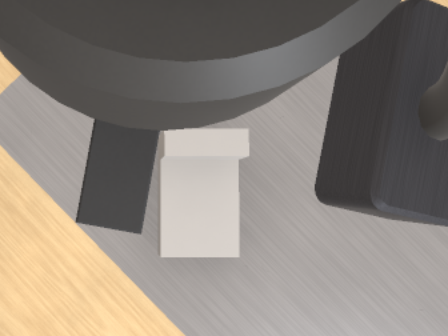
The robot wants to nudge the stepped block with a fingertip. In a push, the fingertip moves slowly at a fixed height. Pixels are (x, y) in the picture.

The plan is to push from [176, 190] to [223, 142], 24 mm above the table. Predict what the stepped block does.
It slides, and turns clockwise by about 15° (seen from above).
